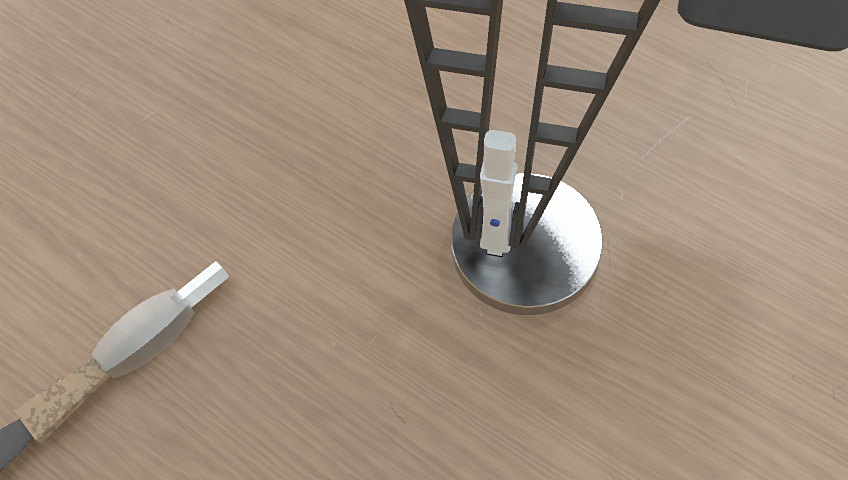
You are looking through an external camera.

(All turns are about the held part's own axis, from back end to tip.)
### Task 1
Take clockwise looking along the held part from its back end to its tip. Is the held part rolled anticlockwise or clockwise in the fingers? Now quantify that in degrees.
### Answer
0°
